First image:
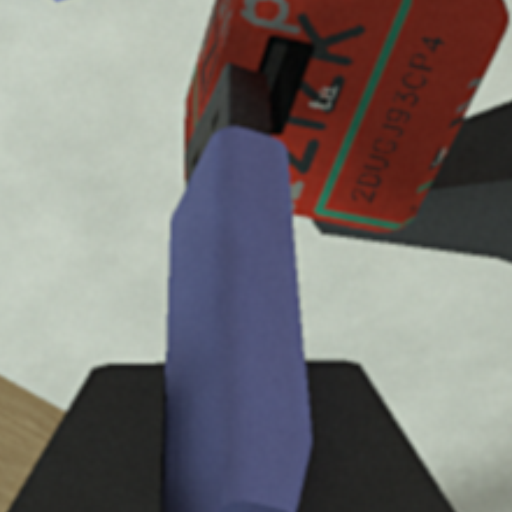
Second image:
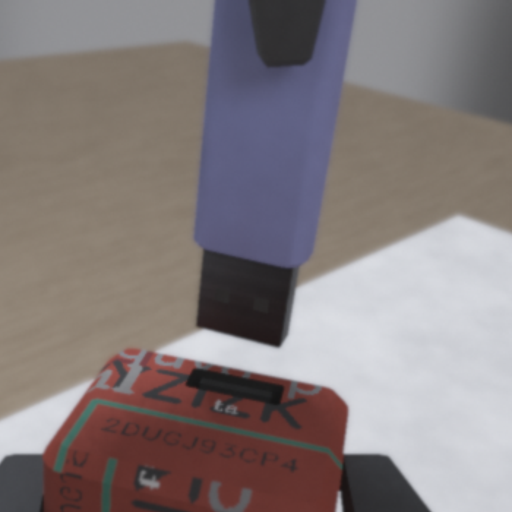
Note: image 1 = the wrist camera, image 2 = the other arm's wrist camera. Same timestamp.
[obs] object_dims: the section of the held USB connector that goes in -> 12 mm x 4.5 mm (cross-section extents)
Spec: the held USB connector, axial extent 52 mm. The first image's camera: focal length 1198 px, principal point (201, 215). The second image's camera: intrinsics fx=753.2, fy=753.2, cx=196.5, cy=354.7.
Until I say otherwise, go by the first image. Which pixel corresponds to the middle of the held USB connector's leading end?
(225, 111)
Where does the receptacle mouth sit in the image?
(275, 87)
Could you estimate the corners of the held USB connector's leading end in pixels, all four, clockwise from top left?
(227, 60), (268, 73), (223, 159), (184, 147)
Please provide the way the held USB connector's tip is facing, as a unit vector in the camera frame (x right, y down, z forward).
[0.00, -0.66, 0.75]
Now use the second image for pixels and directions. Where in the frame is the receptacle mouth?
(235, 385)
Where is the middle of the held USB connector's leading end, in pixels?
(241, 331)
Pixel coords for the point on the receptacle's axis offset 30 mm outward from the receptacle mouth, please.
(264, 160)
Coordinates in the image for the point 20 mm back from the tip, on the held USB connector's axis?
(260, 187)
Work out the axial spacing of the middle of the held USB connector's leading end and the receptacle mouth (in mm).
5
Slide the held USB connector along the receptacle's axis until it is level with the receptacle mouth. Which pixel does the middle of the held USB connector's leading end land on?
(237, 364)
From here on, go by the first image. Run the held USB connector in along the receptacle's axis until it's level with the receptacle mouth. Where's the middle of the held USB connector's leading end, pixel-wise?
(224, 82)
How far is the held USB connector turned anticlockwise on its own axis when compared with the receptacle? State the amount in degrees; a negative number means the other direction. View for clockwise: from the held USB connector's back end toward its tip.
-7
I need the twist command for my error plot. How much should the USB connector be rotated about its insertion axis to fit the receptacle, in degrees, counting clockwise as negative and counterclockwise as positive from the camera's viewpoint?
7°
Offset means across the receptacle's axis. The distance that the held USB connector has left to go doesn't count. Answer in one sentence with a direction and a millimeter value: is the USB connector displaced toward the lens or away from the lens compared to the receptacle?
It is displaced 1 mm toward the lens.
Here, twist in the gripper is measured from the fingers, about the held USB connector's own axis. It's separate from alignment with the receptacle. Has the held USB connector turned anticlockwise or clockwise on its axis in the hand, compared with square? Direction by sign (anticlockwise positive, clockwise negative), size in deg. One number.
-23
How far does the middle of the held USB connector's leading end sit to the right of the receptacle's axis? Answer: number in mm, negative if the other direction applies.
-5
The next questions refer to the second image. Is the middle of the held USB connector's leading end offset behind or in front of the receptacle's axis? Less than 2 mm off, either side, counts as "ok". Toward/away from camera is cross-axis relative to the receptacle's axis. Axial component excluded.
behind
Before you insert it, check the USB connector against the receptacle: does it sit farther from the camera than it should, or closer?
Farther
